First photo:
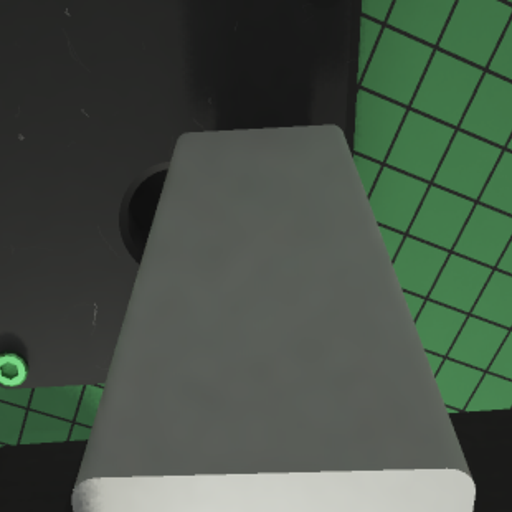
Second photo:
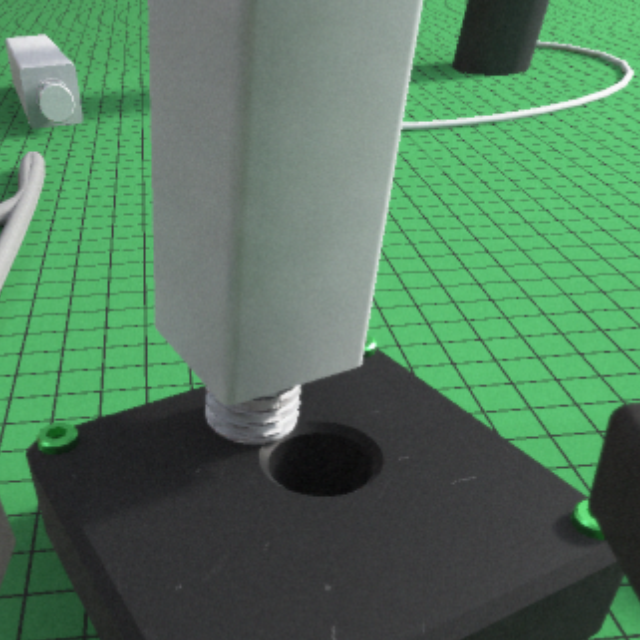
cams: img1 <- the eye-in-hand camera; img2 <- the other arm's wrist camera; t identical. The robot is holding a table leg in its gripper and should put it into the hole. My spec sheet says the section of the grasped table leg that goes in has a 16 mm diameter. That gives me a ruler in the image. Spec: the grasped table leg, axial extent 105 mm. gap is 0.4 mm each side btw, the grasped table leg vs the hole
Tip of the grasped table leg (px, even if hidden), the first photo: (260, 190)
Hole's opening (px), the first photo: (176, 222)
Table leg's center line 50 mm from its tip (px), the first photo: (263, 301)
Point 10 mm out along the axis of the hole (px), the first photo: (177, 238)
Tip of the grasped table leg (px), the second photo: (251, 416)
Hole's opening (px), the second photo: (320, 456)
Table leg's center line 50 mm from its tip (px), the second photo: (273, 93)
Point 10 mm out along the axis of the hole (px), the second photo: (323, 403)
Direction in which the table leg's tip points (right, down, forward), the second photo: [-0.04, 0.72, 0.70]
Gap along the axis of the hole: 0.0008 m
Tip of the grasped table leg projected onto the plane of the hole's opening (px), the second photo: (251, 420)
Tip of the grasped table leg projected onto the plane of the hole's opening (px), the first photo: (259, 189)

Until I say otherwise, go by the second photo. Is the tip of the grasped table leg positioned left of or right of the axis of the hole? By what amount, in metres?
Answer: Left, 0.0115 m

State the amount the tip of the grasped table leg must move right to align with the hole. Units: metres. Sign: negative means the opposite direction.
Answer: 0.0115

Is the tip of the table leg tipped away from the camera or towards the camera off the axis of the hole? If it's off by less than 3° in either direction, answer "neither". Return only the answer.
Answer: Away

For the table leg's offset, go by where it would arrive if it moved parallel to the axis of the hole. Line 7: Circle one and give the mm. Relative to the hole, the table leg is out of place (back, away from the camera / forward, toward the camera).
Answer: Back, away from the camera, 9.9 mm

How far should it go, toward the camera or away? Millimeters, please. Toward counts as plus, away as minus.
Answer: +9.9 mm

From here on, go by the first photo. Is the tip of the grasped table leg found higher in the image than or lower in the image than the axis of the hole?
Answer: Higher

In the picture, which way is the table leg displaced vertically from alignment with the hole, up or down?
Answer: Up
